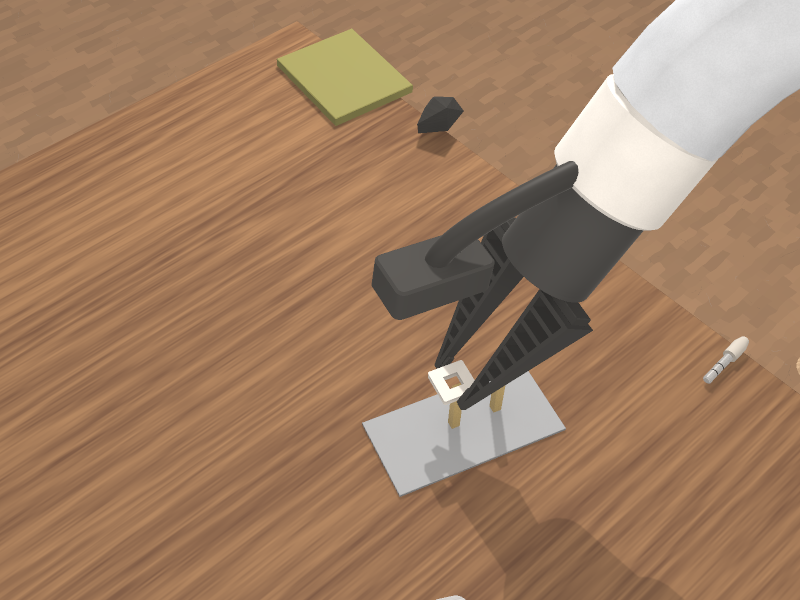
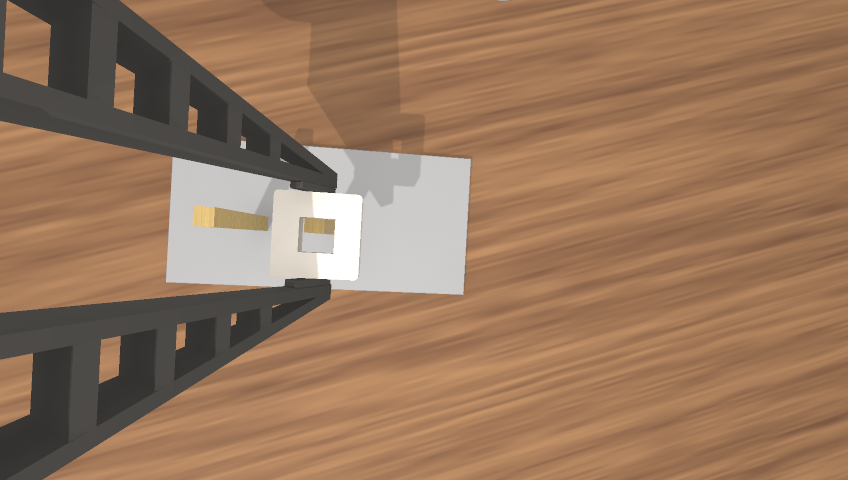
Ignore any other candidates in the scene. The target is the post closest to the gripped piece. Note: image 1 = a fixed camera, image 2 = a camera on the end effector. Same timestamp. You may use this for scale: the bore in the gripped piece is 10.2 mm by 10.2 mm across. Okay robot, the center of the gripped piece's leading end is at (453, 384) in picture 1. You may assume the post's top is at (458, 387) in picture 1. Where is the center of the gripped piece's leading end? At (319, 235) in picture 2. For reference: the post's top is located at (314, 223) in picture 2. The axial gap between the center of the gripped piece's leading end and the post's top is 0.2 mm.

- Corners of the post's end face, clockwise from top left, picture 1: (451, 386), (460, 382), (464, 389), (456, 393)
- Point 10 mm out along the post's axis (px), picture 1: (459, 379)
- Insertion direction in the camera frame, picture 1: [-0.03, 0.63, 0.78]
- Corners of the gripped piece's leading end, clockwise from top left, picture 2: (279, 191), (364, 197), (359, 278), (274, 275)
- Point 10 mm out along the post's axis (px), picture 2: (306, 221)
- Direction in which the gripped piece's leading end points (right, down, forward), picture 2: [-0.09, -0.01, 1.00]
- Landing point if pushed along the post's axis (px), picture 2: (319, 235)
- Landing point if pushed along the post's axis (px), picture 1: (453, 384)
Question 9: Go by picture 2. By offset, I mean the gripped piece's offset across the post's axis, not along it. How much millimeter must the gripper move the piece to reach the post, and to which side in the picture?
2 mm to the left
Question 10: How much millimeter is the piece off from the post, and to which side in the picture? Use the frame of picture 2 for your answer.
2 mm to the right
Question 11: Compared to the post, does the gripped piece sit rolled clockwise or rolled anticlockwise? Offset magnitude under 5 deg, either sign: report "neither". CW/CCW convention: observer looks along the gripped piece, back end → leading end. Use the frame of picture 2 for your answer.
neither
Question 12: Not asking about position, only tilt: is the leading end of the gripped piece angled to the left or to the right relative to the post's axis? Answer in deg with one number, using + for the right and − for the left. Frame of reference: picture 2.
0.0
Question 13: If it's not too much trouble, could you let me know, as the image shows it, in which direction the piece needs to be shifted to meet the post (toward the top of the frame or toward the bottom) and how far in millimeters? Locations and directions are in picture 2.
Toward the top of the frame, 4 mm
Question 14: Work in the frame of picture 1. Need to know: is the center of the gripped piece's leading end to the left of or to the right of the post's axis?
Left
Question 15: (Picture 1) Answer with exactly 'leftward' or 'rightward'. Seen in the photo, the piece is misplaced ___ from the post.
leftward
